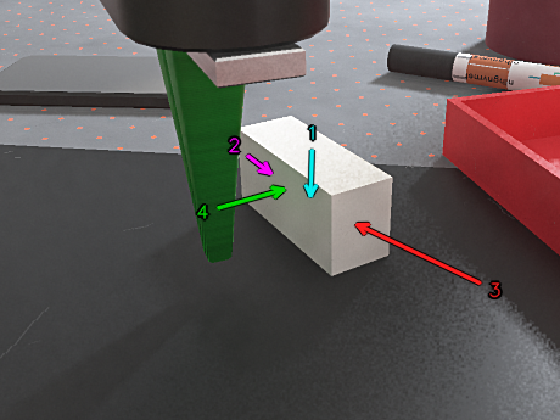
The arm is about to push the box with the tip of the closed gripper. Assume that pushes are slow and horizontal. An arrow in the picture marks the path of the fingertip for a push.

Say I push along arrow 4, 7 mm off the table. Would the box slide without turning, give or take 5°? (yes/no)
no
